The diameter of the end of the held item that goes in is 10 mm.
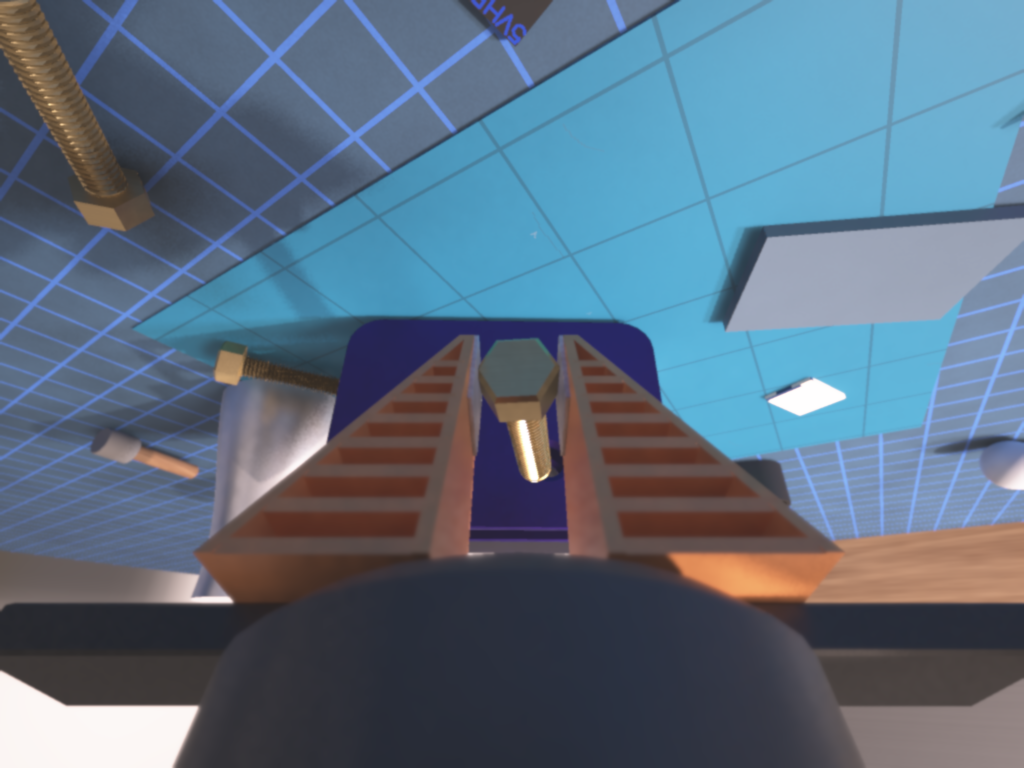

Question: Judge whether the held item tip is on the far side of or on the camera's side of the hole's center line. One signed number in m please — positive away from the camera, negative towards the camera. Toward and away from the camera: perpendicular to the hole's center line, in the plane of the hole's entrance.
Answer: -0.0090
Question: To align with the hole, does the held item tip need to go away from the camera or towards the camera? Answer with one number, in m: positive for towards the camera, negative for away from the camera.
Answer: -0.0090
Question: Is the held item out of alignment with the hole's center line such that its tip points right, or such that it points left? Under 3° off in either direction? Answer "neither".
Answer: right
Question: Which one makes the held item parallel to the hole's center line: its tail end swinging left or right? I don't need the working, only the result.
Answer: right
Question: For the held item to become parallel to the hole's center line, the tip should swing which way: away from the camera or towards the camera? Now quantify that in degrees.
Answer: 0°
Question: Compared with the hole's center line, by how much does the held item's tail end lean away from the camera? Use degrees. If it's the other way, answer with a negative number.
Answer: 0
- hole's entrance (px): (548, 460)
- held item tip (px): (534, 466)
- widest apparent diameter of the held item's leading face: 32 px
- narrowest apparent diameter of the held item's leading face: 30 px
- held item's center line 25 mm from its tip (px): (528, 430)
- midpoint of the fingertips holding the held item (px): (518, 364)
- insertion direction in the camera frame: [-0.02, 0.49, 0.87]
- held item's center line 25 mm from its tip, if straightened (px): (539, 432)
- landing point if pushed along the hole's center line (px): (532, 483)
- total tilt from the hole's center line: 7°
